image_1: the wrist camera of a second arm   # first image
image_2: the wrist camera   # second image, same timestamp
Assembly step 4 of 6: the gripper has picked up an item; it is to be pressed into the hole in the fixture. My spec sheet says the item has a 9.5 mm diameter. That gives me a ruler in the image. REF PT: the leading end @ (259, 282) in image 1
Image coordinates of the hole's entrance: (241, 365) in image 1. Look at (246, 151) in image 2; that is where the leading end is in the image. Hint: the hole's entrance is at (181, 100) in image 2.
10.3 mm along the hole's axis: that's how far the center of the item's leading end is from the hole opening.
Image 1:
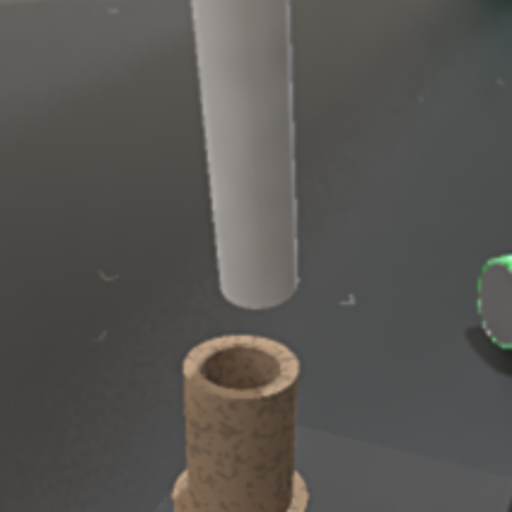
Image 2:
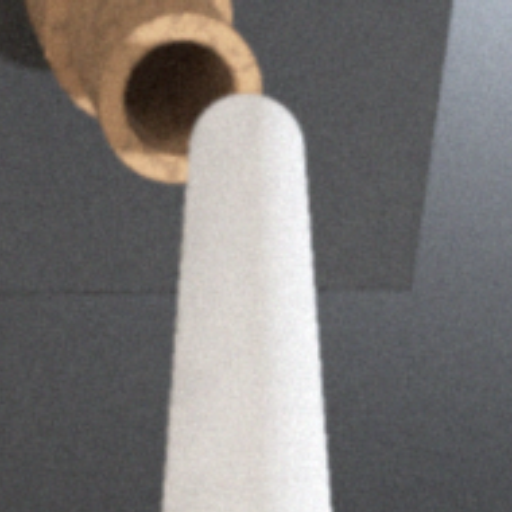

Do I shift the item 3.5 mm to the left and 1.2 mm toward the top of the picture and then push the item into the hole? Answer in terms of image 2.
Not yet. Tilt the item's back end 13° to the right, pivoting on its leading end. Then make that move, and push it straight in.
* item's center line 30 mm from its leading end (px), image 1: (244, 61)
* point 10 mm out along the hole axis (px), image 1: (241, 296)
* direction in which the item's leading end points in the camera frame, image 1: [0.08, 0.69, 0.72]
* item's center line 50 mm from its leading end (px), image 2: (246, 442)
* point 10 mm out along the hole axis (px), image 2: (204, 139)
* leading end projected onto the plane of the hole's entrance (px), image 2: (220, 110)
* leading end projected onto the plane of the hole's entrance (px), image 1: (257, 353)
